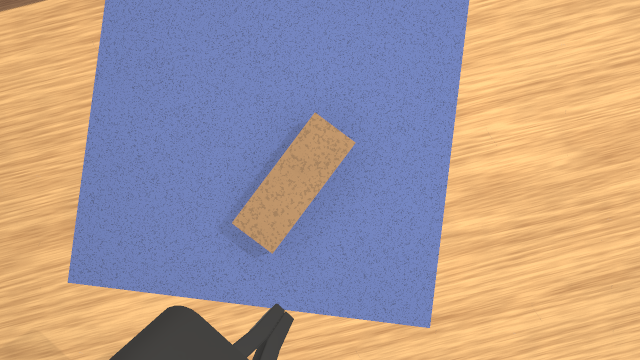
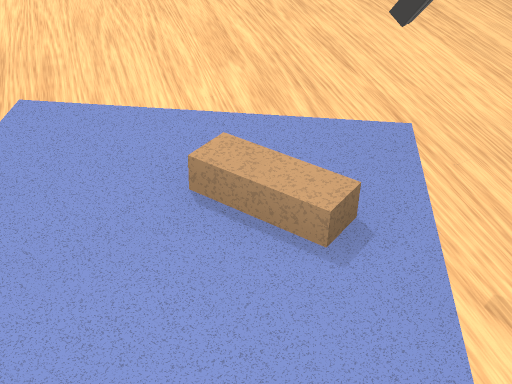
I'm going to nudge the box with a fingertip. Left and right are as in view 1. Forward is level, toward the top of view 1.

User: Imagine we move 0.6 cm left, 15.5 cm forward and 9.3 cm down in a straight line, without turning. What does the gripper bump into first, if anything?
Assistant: Nothing
